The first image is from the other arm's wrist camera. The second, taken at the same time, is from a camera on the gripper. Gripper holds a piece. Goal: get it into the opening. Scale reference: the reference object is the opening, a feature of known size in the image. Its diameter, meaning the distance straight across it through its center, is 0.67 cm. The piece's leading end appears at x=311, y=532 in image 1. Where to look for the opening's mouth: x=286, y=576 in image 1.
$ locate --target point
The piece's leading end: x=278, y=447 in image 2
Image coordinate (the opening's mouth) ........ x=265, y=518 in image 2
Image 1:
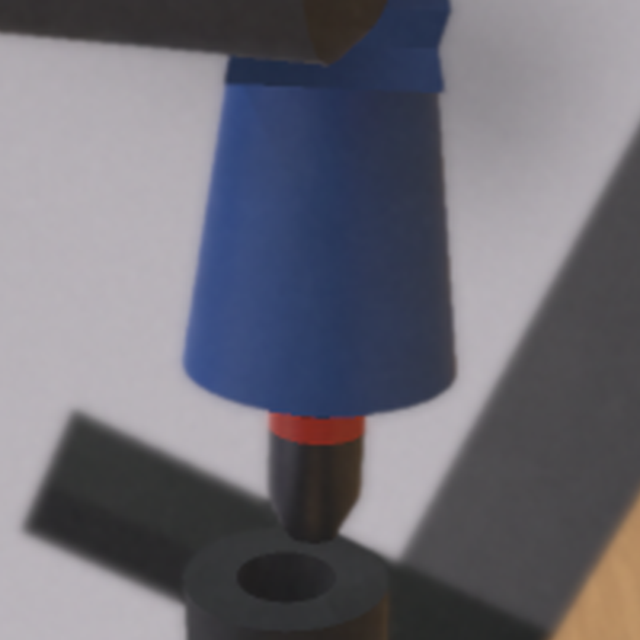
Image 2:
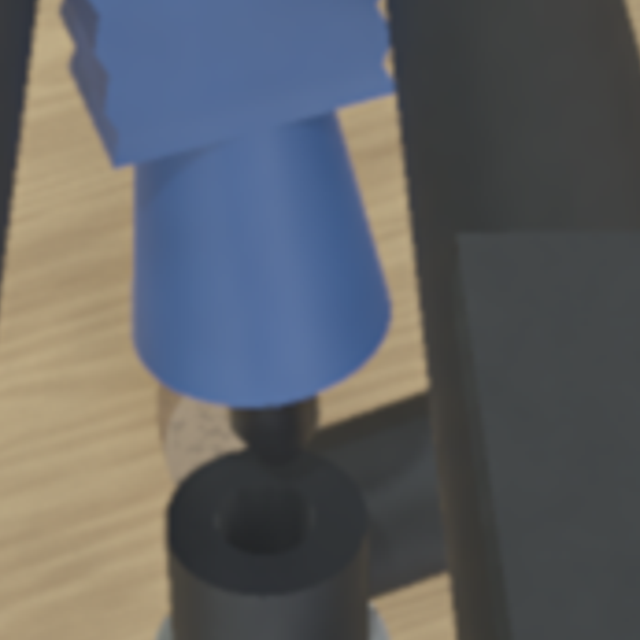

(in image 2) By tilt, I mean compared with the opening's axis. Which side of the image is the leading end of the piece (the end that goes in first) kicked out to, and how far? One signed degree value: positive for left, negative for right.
-4.1°
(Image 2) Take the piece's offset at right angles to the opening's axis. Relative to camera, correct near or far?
Near
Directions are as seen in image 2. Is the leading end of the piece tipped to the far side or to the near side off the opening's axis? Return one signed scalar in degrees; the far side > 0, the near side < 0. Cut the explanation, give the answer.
-0.7
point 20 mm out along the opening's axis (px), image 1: x=287, y=292
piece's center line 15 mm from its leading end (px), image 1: x=322, y=308
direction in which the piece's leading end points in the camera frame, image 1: [-0.04, 0.83, 0.55]
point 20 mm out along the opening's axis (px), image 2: x=255, y=286
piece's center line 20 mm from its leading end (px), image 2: x=247, y=210
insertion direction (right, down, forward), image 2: [0.04, 0.88, 0.47]
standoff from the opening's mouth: 0.0043 m
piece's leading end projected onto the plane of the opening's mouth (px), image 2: x=280, y=495
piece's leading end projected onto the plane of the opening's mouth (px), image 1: x=311, y=589
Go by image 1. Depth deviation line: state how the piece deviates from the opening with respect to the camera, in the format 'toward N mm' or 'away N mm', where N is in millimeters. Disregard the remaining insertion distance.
toward 1.6 mm
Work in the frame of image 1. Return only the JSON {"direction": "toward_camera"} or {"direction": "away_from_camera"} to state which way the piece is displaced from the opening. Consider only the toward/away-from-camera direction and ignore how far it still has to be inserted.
{"direction": "toward_camera"}
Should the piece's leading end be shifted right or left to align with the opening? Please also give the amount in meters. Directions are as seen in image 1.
left, 0.0017 m
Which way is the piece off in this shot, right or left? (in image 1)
It's off to the right.
